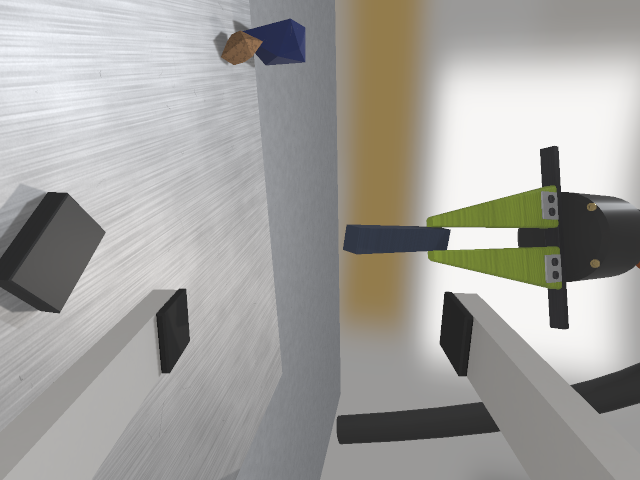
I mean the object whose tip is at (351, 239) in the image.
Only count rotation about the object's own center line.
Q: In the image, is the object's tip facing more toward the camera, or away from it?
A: Toward

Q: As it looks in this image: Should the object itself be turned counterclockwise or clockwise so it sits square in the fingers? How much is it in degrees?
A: 15° counterclockwise

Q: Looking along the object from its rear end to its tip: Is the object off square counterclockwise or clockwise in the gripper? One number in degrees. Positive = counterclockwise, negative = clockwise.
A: 15

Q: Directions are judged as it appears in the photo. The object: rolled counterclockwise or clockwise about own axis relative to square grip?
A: Clockwise
